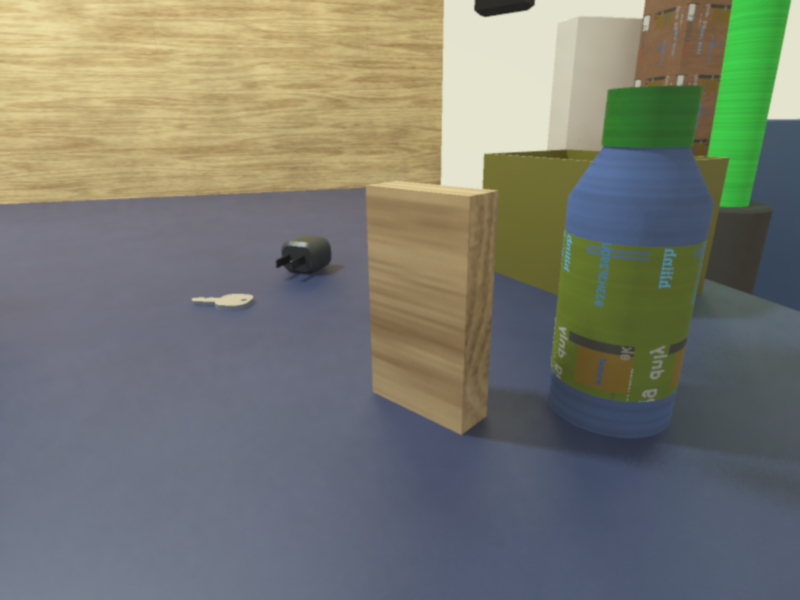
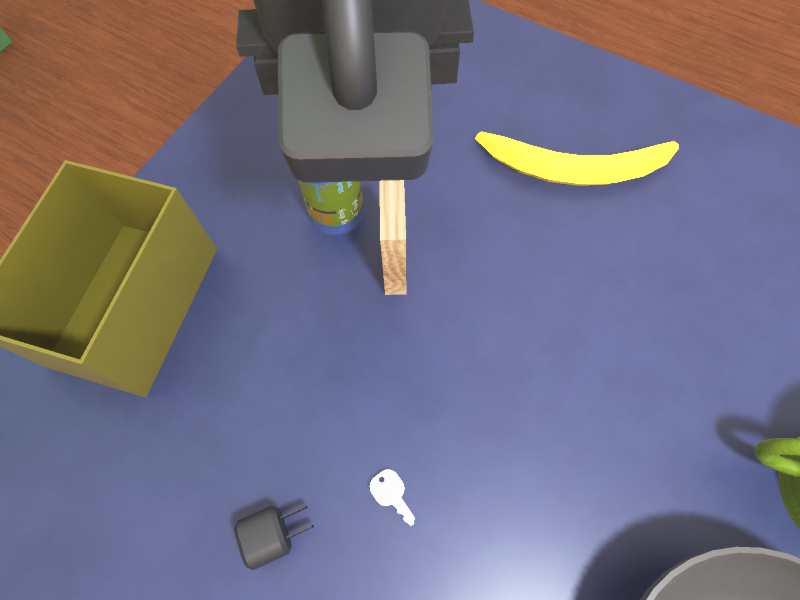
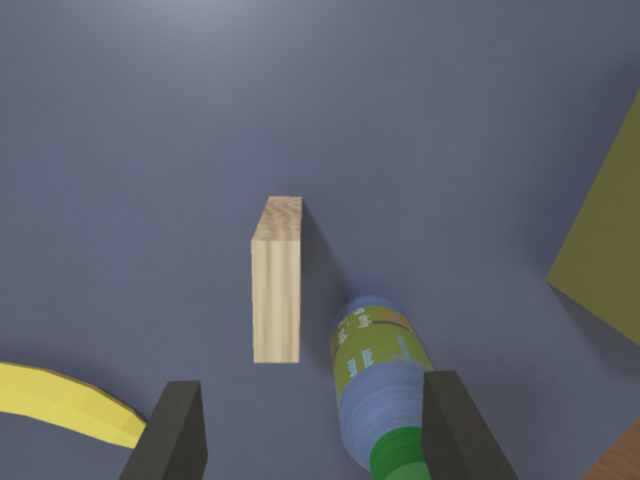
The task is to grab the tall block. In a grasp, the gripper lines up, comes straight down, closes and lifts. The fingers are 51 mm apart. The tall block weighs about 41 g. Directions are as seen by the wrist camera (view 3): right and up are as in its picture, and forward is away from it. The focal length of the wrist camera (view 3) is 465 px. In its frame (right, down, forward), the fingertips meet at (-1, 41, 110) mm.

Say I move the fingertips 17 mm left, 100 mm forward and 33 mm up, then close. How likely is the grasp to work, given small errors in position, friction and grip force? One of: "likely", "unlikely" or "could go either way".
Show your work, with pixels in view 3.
Open fingertips: (223, 257) and (336, 254)
Their height above the table: 41 mm
Way in: clear.
The fingers overlap it by 47 mm from their tips.
Width at the pads: 16 mm
Once gripped, the pads press on it head-on.
Weight: about 41 g
Center of mass: (281, 265), 3 mm horizontally from the middle of where it's gripped
The pads can hold that.
Answer: likely
